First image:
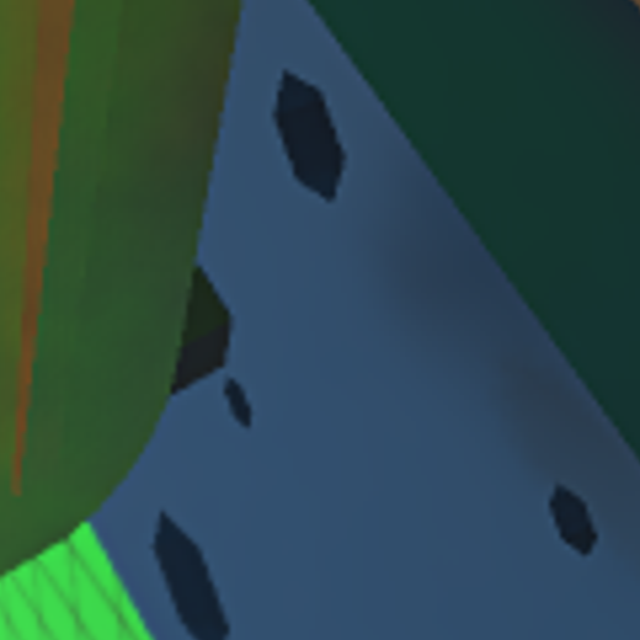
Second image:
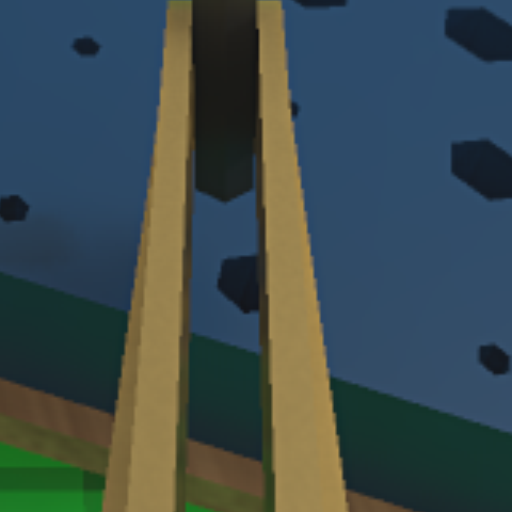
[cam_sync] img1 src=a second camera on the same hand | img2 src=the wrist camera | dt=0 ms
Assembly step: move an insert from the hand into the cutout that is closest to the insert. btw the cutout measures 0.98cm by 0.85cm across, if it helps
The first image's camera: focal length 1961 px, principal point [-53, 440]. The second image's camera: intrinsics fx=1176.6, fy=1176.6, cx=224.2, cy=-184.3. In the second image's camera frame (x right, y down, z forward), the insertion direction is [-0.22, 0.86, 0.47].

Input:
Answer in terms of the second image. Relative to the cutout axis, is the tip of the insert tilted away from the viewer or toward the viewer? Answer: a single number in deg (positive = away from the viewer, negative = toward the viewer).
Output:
8
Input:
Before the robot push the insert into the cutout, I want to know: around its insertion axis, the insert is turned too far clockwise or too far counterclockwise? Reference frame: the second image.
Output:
Too far counterclockwise
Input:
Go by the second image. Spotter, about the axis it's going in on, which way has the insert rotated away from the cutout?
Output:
Counterclockwise
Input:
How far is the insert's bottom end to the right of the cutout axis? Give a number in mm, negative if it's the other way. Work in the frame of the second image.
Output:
-8
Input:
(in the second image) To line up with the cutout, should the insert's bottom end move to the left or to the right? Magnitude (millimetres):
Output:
Right, 8 mm
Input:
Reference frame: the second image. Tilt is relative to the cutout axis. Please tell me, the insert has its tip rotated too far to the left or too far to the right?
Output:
Too far to the right.
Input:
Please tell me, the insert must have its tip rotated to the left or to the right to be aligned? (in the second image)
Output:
To the left.
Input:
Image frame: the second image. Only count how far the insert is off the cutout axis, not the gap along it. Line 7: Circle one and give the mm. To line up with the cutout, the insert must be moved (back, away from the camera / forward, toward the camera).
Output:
Forward, toward the camera, 4 mm
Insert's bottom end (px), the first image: [195, 310]
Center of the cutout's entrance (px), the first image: [308, 136]
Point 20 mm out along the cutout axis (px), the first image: [47, 230]
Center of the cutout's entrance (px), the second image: [250, 283]
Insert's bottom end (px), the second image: [224, 177]
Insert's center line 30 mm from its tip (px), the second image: [224, 5]
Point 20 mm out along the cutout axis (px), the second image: [289, 174]
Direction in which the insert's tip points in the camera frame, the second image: [0.00, 0.83, 0.56]
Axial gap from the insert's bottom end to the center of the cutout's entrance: 12 mm
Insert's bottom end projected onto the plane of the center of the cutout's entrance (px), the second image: [204, 241]
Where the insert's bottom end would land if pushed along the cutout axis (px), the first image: [348, 252]
